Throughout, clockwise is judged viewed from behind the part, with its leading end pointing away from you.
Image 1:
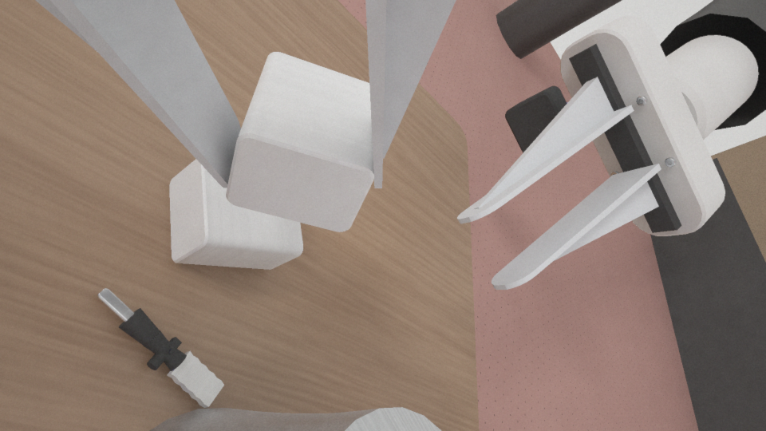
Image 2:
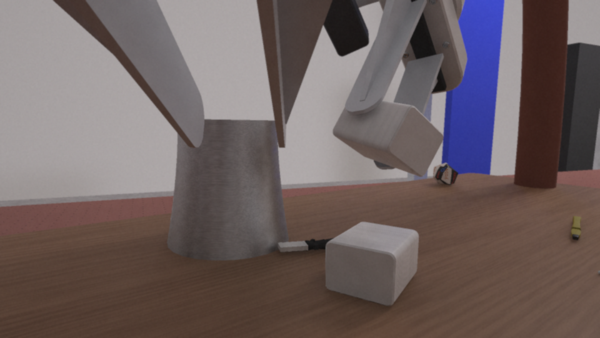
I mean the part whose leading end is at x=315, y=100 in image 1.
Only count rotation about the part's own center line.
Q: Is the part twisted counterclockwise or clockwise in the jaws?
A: Clockwise

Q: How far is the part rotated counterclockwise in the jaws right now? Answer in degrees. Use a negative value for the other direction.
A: -21
